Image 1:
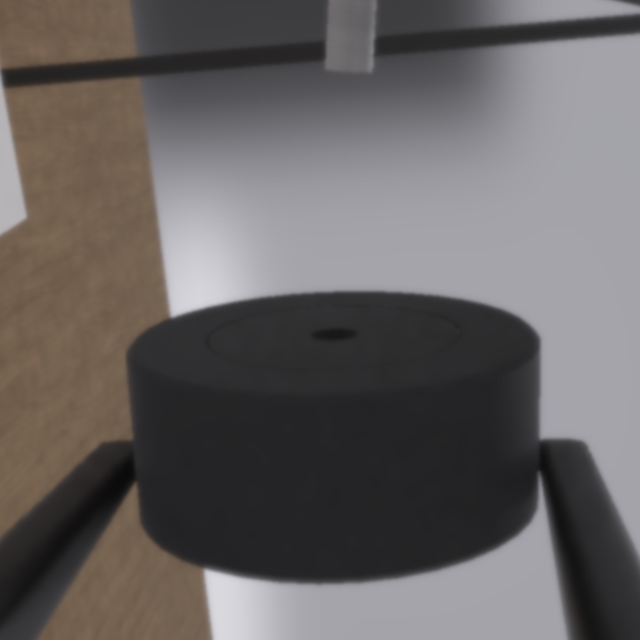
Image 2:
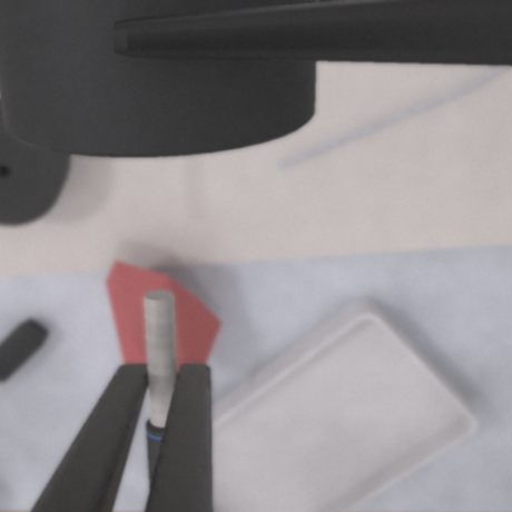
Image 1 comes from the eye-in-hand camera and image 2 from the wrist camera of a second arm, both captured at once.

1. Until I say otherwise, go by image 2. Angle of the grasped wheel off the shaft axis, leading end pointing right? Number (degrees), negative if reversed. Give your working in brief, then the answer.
Leading end at (161, 116)
10 mm back along its center line: (157, 52)
If it were straight, that would be at (158, 51)
The difference has a component of 1.2 px left
At about 6.42 px/mm, that's 1.2 / 6.42 = 0.2 mm
Its rear end leans asin(0.2 / 10) = 1° that way, so its leading end points right
So: 1
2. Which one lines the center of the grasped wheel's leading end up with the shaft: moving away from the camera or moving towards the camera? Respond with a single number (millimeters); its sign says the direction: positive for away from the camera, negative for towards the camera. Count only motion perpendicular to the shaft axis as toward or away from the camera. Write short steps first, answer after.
Image 2: leading end at (161, 116), shaft at (158, 294)
Image 1: leading end at (334, 334), shaft at (348, 70)
Let g be the gap along the axis, d the offset away from image 2's camera, and s the offset to the right in image 2
s ≈ 1.7 mm
In image 2 it looks 28.7 mm out along the axis: 0.94 g + 0.35 d = 28.7
In image 1 it looks 0.0 mm across the axis (right is positive): -0.99 d - 0.15 s = 0.0
Solving: g = 30.6 mm, d = -0.3 mm
So: 0.3
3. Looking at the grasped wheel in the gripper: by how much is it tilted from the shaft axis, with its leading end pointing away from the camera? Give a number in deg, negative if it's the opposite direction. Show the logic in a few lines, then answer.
If it were straight, the grasped wheel would be seen about 82° from end-on
It's seen about 77° from end-on
Its rear end leans 82 - 77 = 5° towards the camera, so its leading end points away from the camera
So: 5
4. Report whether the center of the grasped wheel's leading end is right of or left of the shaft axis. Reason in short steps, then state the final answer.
Leading end at (161, 116), shaft at (158, 294)
Gap along the axis ≈ 30.7 mm
Pushed straight on, it lands at (168, 295)
Its miss has a component of 9.6 px right
Scale that way ≈ 5.71 px/mm
Offset = 9.6 / 5.71 = 1.7 mm
So: right
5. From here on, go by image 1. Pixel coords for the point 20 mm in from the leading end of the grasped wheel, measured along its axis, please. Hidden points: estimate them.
(340, 489)
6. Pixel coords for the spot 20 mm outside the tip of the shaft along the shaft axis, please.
(339, 243)
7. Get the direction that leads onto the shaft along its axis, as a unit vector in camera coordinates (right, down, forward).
[0.07, -0.96, -0.28]
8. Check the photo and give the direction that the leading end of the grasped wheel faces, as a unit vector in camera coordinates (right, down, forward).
[-0.02, -0.96, -0.29]
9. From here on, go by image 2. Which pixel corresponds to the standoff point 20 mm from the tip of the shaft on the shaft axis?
(153, 182)
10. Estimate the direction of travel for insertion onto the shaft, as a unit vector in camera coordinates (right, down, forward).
[0.02, 0.93, 0.38]
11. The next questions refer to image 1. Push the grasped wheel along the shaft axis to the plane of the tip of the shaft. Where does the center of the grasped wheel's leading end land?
(348, 71)
